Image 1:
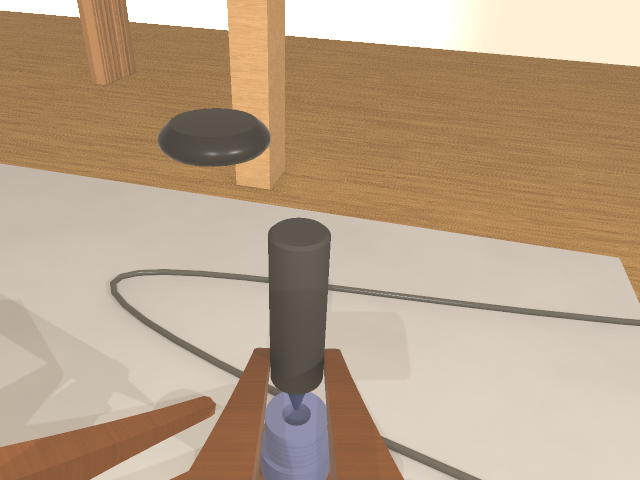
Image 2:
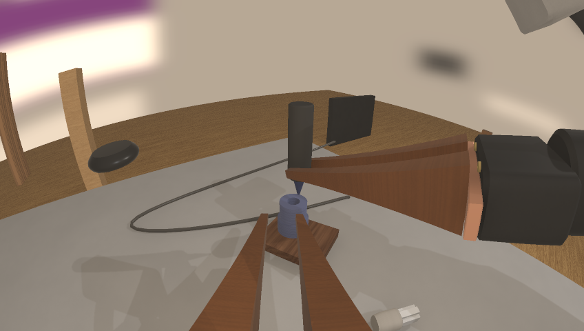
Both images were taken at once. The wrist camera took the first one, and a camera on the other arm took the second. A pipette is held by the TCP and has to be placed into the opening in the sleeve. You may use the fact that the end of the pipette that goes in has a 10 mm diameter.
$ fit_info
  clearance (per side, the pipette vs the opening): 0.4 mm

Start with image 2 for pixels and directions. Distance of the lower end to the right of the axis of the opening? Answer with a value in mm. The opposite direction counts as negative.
+4
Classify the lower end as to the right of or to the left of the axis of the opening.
Right
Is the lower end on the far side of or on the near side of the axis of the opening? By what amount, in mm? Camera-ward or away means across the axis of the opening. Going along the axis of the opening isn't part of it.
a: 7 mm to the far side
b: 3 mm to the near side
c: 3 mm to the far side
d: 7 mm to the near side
b
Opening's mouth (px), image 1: (296, 413)
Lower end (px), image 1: (296, 408)
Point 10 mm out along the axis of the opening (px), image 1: (296, 395)
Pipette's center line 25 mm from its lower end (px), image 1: (297, 356)
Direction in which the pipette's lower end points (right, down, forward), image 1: [-0.04, 0.85, 0.52]
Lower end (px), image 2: (298, 194)
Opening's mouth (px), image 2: (293, 201)
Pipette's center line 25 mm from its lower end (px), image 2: (299, 166)
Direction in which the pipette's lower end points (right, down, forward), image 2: [-0.01, 0.90, 0.44]
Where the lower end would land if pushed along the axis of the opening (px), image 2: (298, 203)
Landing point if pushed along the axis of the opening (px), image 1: (295, 425)
